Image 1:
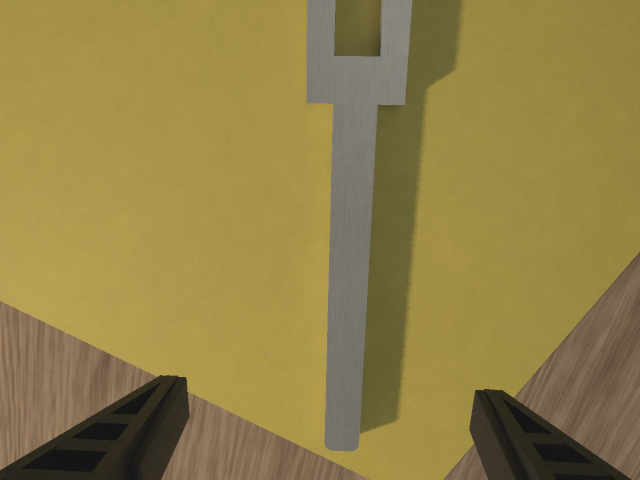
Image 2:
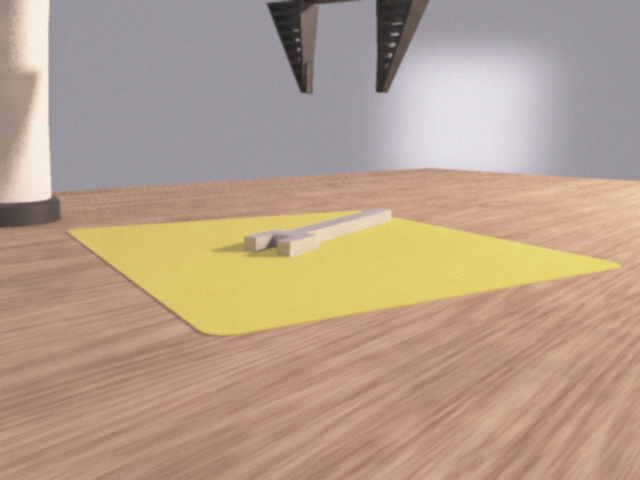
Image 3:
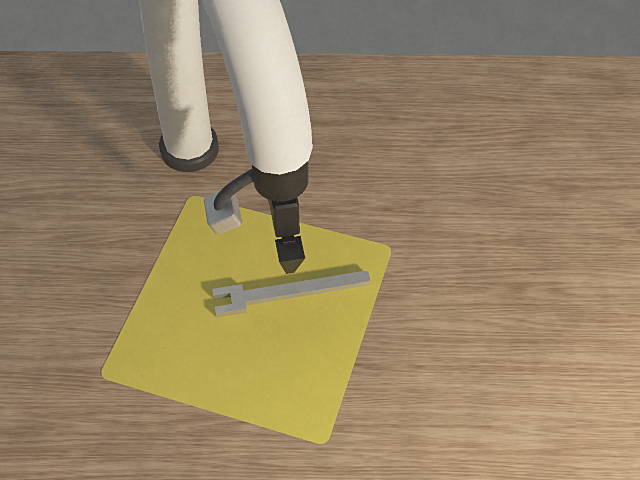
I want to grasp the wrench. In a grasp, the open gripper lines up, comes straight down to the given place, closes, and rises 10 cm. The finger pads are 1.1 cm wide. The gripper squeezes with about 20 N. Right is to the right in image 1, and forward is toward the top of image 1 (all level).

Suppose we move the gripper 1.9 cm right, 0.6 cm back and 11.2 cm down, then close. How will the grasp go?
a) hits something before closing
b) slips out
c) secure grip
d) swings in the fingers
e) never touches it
c

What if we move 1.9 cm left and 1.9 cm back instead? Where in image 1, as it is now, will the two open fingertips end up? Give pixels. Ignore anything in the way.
(115, 459) and (379, 472)

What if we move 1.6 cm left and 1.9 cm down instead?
(151, 348) and (389, 358)

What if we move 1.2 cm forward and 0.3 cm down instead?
(187, 342) and (474, 354)

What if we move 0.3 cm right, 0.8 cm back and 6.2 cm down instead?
(252, 303) and (429, 310)
